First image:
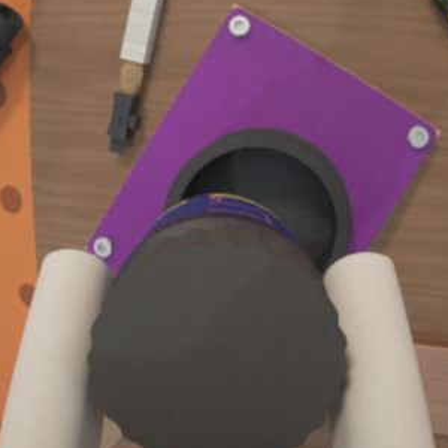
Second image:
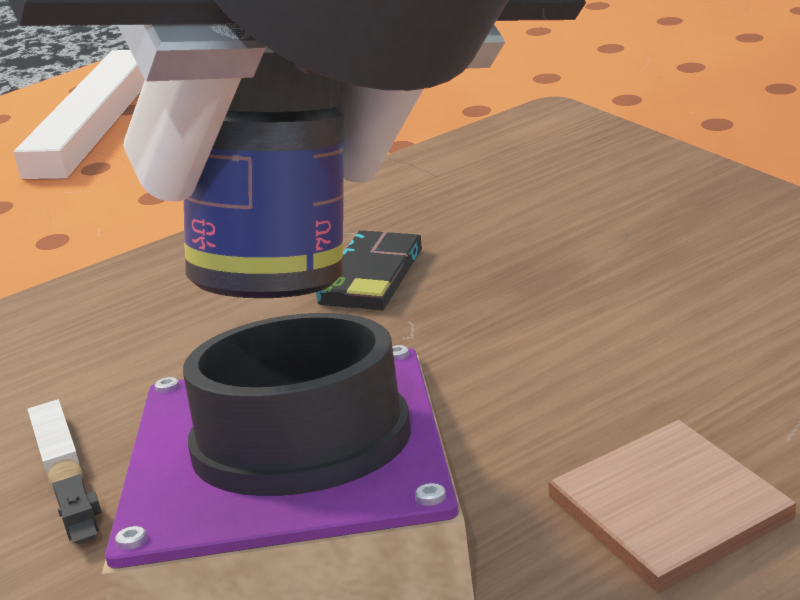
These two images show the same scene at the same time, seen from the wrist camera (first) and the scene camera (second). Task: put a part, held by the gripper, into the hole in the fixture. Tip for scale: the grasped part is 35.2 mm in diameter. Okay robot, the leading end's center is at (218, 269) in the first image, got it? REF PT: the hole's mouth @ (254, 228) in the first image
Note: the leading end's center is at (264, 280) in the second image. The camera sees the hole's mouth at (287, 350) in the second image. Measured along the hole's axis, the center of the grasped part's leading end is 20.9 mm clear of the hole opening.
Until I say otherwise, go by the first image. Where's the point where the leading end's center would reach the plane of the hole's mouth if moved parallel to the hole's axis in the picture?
(230, 251)
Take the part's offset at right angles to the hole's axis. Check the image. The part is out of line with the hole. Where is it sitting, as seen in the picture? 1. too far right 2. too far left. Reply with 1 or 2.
2
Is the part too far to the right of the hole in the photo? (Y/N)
N
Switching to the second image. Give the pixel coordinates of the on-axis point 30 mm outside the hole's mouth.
(268, 230)
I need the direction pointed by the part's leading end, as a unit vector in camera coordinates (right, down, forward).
[-0.02, 0.97, 0.26]
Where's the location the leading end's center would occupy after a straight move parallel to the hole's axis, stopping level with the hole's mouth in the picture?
(278, 365)
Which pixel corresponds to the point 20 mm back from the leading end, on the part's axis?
(263, 193)
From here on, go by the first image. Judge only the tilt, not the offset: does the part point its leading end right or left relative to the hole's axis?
Left
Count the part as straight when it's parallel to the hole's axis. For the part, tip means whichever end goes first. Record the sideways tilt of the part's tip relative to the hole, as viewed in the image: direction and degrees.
Left, 9°
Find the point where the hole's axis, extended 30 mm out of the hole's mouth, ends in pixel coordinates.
(242, 250)
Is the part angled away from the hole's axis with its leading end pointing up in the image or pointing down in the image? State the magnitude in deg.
1 deg up
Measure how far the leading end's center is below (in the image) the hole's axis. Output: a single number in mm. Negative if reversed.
+6
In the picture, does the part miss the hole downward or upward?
It misses downward in the picture.
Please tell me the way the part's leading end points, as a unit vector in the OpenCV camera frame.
[0.01, 0.01, 1.00]
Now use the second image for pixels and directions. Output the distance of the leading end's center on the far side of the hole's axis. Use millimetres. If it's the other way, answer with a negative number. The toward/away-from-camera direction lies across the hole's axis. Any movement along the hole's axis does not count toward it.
-9
